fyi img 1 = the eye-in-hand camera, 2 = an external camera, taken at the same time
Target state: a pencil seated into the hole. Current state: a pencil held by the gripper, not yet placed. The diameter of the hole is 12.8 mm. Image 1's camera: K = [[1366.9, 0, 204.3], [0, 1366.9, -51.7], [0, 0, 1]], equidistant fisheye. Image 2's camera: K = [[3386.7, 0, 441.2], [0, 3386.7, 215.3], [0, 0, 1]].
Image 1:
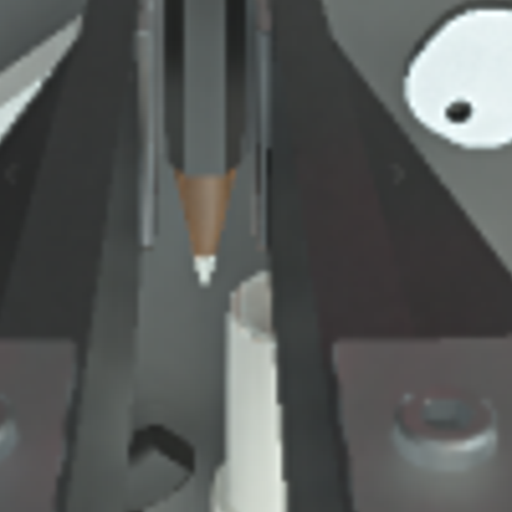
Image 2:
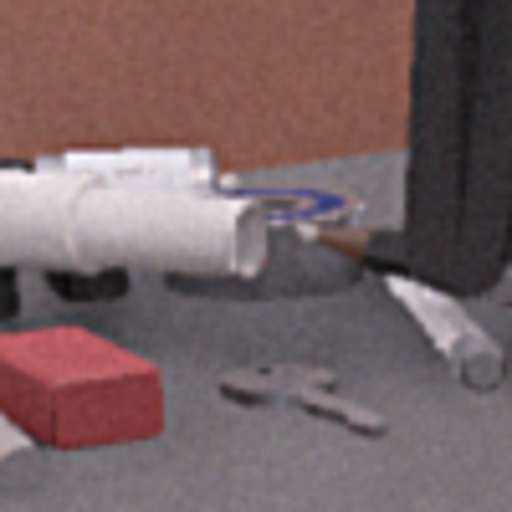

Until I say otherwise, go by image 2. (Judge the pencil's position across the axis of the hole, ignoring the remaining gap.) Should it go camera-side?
Yes.
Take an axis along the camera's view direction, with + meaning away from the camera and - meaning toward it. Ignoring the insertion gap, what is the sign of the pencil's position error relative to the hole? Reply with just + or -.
+
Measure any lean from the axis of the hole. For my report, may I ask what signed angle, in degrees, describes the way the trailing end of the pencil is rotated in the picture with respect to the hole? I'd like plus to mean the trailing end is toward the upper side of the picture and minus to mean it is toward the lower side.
-8°
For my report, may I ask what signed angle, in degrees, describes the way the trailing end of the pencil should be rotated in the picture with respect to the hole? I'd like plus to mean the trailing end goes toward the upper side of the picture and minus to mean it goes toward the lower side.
+8°
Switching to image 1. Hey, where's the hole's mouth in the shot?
(289, 305)
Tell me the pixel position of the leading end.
(204, 281)
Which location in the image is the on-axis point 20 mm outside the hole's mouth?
(294, 186)
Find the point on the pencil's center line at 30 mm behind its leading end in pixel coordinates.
(204, 73)
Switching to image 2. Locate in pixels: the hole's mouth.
(250, 239)
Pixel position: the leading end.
(298, 230)
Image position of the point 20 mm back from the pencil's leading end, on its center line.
(383, 250)
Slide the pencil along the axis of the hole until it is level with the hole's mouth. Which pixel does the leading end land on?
(279, 228)
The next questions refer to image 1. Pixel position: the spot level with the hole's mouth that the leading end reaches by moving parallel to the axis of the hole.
(204, 307)
